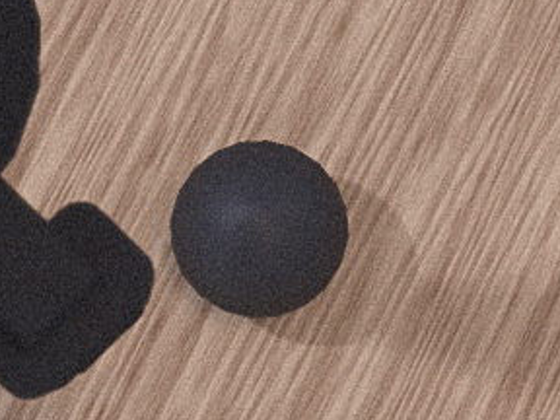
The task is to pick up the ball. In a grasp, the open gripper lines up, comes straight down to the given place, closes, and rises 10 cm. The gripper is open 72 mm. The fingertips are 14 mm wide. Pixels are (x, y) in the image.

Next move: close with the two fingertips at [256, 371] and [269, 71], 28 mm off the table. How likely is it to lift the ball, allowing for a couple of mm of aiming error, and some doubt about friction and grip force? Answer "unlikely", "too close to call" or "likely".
too close to call
